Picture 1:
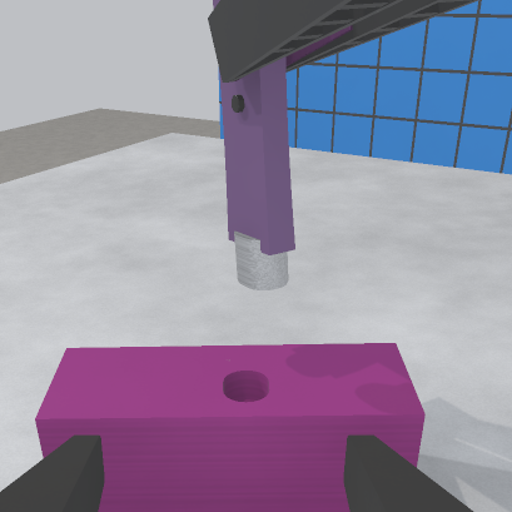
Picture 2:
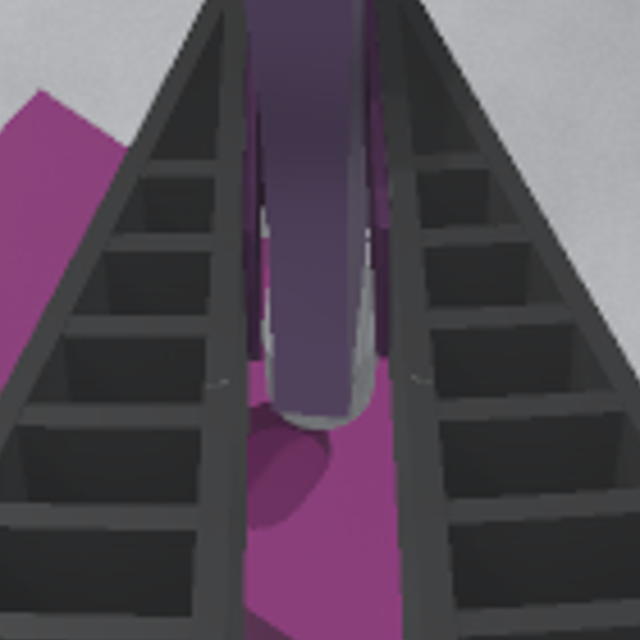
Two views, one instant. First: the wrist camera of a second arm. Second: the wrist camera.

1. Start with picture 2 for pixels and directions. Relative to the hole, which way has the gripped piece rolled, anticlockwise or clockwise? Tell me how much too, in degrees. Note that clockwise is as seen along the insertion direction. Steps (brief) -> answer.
Across its lower end, its midline runs from [272, 363] to [373, 371]
Matched to the hole, that would run from [282, 342] to [364, 393]
So it's rolled about 30° anticlockwise
Answer: 30° anticlockwise
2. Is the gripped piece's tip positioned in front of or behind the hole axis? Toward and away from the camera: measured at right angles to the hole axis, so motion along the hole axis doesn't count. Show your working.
Picture 2: lower end at [322, 367], hole at [265, 464]
Picture 1: lower end at [262, 281], hole at [246, 385]
Let g be the gap along the axis, d the offset away from picture 2's camera, and s the offset to the right in picture 2
s ≈ 7.1 mm
In picture 2 it looks 9.4 mm out along the axis: 0.31 g + 0.95 d - 0.05 s = 9.4
In picture 1 it looks 27.0 mm out along the axis: 0.86 g + 0.39 d + 0.34 s = 27.0
Solving: g = 28.1 mm, d = 1.1 mm
Answer: behind
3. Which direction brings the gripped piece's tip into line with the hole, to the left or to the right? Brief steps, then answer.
Lower end at [322, 367], hole at [265, 464]
Gap along the axis ≈ 28.2 mm
Pushed straight in, it lands at [325, 450]
Its miss has a component of 60.6 px to the right
Scale that way ≈ 8.59 px/mm
Offset = 60.6 / 8.59 = 7.1 mm
Answer: left
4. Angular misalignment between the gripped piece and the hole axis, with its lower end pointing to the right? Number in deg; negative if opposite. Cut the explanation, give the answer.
-1
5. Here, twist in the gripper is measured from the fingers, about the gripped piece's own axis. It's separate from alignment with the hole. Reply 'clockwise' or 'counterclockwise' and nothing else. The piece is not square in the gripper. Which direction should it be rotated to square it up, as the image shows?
counterclockwise
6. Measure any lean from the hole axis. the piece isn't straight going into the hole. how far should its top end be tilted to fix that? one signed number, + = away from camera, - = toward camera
-6°
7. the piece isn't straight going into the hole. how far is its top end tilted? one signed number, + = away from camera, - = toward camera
+6°
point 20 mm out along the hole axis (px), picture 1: [245, 320]
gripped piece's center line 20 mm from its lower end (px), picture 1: [258, 203]
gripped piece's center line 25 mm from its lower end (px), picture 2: [320, 250]
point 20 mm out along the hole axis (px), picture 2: [258, 408]
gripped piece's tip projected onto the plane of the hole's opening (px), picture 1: [262, 375]
